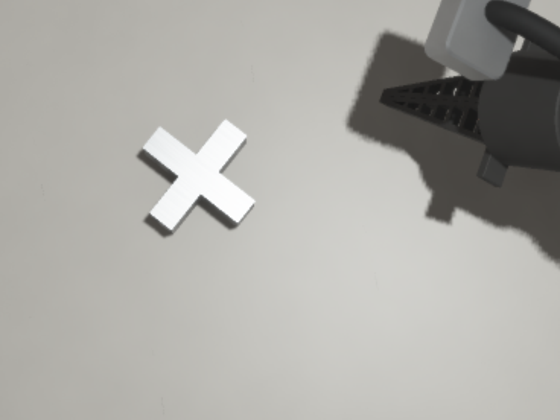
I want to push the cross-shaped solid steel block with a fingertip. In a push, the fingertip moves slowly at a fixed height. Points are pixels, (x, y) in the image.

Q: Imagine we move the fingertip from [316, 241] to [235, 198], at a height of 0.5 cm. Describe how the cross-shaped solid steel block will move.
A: It slides along with almost no turn.
